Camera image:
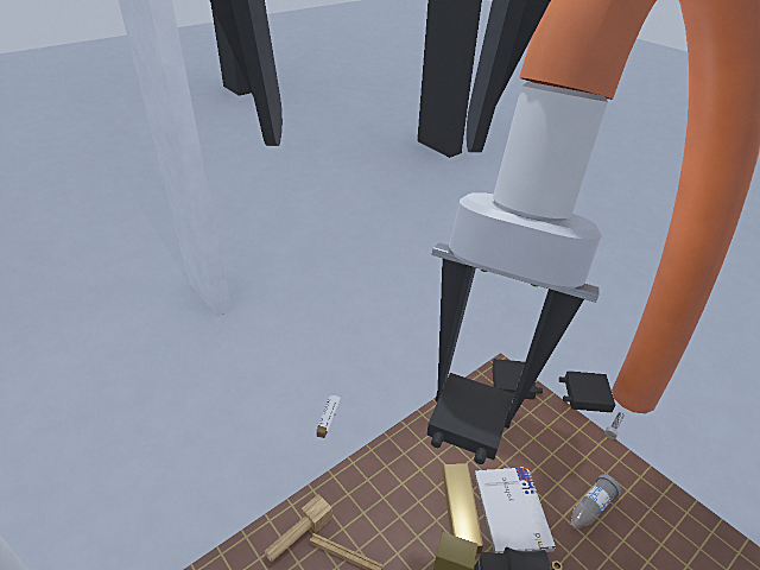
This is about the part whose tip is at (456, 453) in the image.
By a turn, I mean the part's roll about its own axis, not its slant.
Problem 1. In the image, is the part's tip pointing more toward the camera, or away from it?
toward
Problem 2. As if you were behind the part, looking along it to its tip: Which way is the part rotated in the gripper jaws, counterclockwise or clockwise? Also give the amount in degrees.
1° clockwise
